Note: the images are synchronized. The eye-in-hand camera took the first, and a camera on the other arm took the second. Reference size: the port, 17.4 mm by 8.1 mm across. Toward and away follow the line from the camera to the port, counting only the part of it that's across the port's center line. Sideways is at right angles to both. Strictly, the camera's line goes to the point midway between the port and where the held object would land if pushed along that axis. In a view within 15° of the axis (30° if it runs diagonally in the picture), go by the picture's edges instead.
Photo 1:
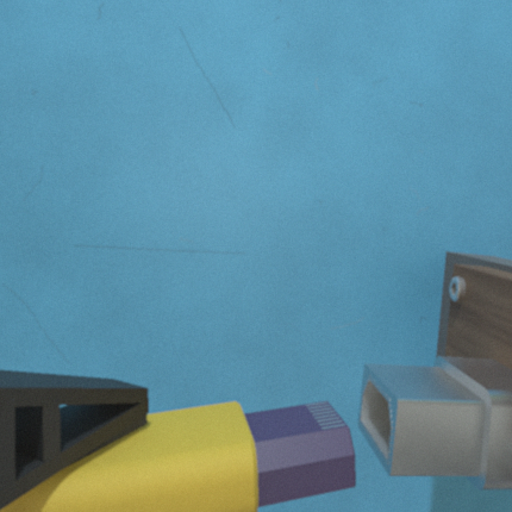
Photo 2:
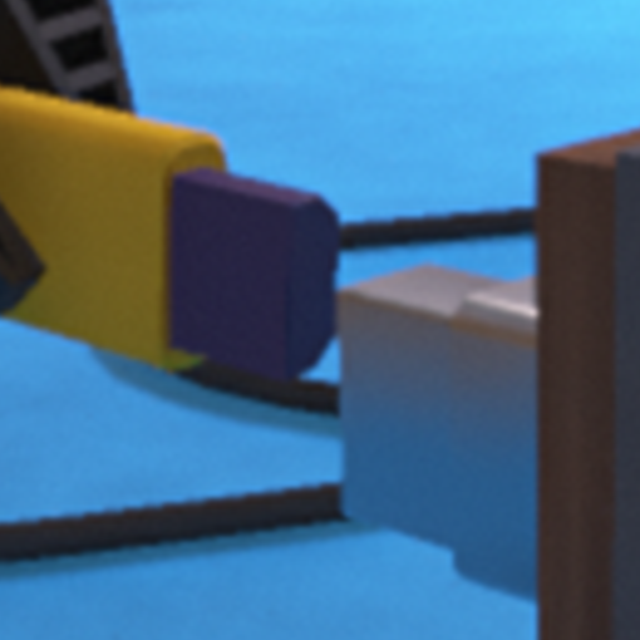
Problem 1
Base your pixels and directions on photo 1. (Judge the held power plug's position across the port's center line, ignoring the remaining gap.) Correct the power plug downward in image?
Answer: No
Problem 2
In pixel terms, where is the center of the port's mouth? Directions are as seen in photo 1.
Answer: (375, 414)
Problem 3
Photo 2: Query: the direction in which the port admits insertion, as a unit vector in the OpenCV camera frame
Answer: [0.63, 0.14, -0.77]
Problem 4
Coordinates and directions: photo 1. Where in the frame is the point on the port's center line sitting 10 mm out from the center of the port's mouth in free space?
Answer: (319, 412)
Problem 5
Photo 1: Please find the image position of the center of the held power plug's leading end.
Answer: (339, 437)
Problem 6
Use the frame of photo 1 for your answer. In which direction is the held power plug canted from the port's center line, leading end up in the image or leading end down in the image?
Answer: Up
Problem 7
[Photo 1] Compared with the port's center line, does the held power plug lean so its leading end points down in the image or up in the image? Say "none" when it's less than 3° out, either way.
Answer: Up
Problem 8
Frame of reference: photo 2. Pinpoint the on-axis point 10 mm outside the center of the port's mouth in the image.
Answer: (311, 368)
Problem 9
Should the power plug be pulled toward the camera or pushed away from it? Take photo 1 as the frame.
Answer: pushed
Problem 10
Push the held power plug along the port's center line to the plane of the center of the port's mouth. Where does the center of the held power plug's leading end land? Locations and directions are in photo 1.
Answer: (389, 438)
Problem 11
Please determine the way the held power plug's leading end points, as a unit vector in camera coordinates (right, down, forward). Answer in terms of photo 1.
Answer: [0.94, -0.01, 0.33]
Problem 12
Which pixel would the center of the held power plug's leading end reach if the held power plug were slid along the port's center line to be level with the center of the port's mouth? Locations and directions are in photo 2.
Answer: (380, 300)
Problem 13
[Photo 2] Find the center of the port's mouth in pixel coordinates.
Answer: (388, 389)
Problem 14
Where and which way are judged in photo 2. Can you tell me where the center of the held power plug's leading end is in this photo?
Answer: (314, 285)
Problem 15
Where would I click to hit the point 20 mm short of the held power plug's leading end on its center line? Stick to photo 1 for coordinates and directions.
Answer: (207, 460)
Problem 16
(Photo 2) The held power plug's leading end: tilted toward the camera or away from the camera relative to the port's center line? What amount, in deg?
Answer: 9.6° away
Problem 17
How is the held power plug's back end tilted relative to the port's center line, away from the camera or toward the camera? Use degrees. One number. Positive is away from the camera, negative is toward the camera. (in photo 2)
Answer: -9.6
